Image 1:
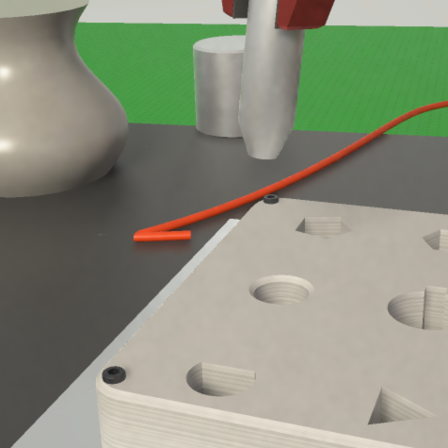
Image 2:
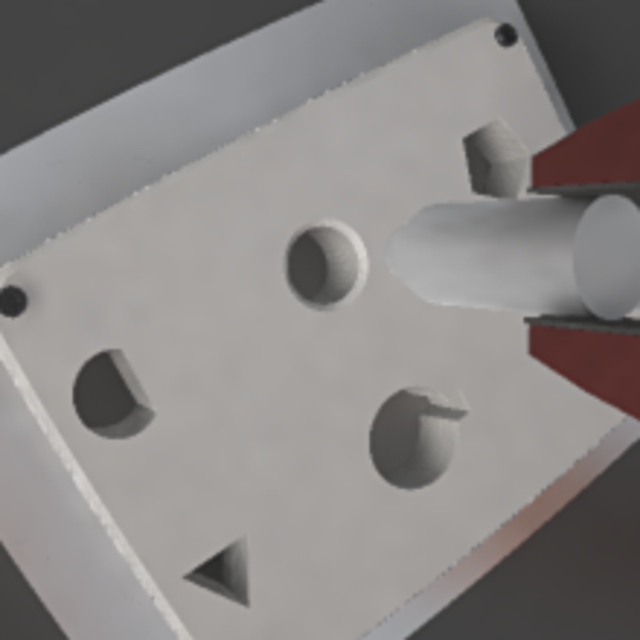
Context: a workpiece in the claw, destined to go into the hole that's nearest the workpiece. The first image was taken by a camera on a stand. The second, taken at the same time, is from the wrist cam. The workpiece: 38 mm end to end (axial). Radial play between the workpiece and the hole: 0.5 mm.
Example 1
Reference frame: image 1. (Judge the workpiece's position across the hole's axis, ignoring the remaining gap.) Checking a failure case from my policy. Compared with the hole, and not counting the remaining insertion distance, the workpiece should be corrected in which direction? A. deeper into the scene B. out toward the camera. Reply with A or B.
A
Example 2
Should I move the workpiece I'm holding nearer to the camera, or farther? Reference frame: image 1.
I should move it farther.
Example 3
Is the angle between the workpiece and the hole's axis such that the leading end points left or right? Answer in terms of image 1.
left
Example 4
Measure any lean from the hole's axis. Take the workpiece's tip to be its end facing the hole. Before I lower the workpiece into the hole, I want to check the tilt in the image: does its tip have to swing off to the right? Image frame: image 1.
Yes
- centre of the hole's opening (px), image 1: (281, 289)
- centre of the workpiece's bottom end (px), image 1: (262, 155)
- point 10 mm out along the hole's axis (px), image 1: (281, 254)
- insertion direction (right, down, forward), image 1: [0.04, 0.92, 0.38]
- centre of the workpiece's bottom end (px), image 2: (405, 253)
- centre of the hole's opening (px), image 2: (326, 265)
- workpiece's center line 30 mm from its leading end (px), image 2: (560, 256)
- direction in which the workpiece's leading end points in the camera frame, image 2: [-0.52, -0.04, 0.85]
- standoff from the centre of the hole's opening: 38 mm
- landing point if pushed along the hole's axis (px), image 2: (298, 263)
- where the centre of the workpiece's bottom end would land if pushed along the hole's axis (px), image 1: (264, 295)
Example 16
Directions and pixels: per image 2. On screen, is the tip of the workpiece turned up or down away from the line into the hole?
up
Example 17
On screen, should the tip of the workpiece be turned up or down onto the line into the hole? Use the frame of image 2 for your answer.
down
